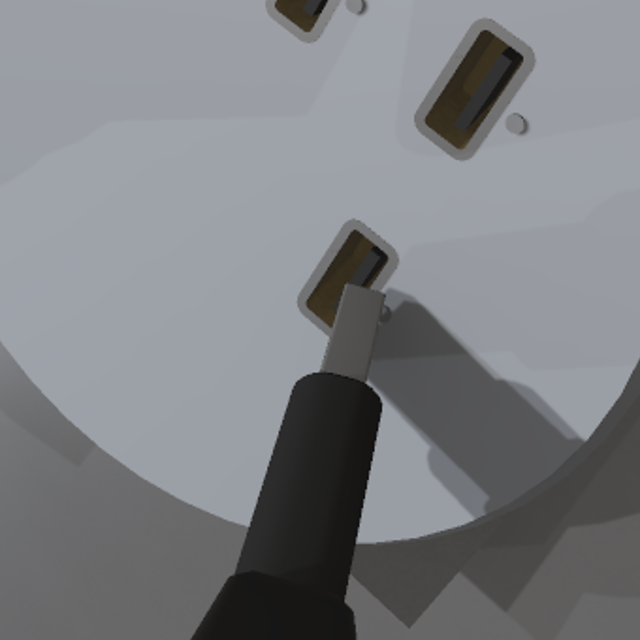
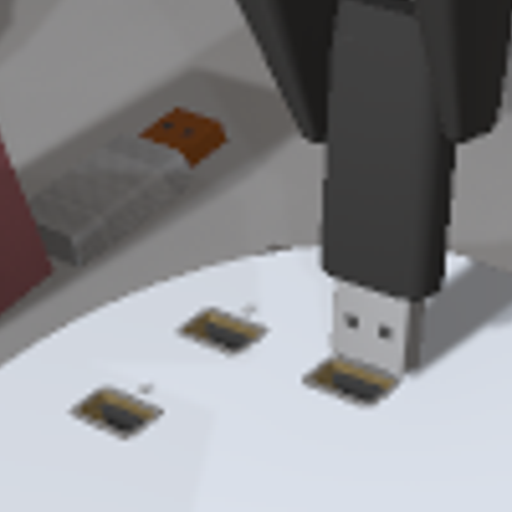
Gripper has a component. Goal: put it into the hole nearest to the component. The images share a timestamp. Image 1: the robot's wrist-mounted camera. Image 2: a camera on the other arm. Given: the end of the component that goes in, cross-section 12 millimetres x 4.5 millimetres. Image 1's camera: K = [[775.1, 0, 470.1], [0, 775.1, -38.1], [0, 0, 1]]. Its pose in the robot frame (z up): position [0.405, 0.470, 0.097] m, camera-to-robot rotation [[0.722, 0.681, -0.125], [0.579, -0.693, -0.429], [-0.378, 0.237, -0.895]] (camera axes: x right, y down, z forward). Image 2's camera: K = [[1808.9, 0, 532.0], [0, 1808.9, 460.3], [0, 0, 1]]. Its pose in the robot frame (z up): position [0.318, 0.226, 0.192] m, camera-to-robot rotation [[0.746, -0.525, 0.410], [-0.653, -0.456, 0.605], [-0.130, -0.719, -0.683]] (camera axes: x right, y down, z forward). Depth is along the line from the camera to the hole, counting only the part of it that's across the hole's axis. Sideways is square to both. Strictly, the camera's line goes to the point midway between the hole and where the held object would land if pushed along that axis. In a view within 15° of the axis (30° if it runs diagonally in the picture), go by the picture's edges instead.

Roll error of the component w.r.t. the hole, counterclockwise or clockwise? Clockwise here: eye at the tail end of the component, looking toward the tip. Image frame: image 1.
Counterclockwise
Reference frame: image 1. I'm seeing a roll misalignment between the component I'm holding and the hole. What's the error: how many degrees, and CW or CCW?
13° CCW
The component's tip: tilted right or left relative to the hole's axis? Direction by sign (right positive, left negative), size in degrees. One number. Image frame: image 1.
-21
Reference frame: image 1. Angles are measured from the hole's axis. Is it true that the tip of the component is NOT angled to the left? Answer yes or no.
no
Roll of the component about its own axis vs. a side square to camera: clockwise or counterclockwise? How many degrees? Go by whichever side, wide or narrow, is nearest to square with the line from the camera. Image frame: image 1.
Clockwise, 2°
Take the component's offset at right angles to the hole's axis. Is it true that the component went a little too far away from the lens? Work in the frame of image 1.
Yes
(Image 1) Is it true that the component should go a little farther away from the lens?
No
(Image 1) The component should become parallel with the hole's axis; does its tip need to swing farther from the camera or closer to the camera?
Farther
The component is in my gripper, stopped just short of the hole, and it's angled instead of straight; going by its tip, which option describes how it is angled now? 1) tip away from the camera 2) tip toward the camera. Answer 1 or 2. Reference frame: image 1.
2
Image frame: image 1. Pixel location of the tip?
[355, 323]
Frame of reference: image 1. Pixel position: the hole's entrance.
[346, 281]
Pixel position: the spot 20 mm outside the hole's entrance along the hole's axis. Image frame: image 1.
[240, 400]
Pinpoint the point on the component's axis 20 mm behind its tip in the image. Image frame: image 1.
[305, 517]
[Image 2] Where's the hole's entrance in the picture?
[351, 380]
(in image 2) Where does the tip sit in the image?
[374, 359]
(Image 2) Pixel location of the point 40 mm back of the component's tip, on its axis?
[396, 77]
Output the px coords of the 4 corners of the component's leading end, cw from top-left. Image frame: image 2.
[329, 351], [347, 341], [419, 366], [402, 377]
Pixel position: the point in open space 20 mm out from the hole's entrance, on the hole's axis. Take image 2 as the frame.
[309, 261]
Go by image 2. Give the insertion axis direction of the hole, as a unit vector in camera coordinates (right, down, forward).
[0.22, 0.76, 0.62]
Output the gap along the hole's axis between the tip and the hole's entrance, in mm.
1.9 mm
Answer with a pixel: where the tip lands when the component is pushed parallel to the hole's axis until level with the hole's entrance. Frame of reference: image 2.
[378, 369]
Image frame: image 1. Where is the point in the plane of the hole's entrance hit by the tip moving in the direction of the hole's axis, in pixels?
[362, 313]
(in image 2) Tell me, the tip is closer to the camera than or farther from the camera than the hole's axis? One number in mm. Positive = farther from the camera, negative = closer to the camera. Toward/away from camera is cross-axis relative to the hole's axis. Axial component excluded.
0.4
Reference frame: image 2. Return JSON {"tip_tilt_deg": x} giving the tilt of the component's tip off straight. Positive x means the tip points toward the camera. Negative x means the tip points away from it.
{"tip_tilt_deg": 6}
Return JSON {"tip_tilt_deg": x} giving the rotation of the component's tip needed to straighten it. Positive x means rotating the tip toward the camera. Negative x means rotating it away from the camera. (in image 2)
{"tip_tilt_deg": -6}
